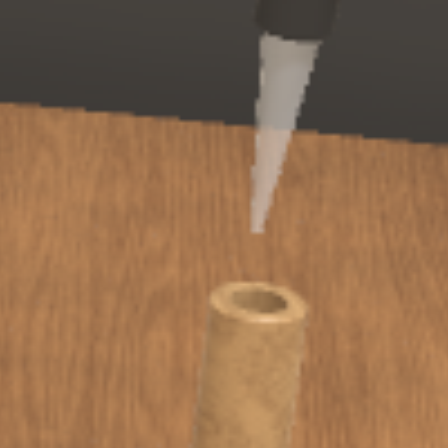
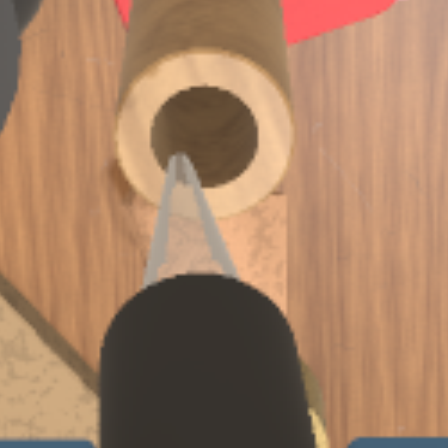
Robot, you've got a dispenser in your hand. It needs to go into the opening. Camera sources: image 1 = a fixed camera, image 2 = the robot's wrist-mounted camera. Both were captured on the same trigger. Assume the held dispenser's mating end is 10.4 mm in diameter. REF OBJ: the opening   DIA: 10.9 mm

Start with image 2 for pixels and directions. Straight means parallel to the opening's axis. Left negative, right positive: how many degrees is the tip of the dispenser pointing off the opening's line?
-3°
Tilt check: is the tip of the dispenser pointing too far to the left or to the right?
left
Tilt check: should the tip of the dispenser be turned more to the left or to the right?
right
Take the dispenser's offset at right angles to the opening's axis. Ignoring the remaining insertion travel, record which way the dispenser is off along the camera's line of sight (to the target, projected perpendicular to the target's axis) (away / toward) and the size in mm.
Toward, 2.2 mm
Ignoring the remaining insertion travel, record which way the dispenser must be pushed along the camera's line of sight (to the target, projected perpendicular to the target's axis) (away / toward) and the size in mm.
Away, 2.2 mm
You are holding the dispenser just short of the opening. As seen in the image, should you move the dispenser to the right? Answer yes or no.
Yes
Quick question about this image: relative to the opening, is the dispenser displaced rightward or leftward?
It's displaced leftward.
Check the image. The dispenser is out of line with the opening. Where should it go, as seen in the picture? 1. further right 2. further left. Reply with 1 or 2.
1
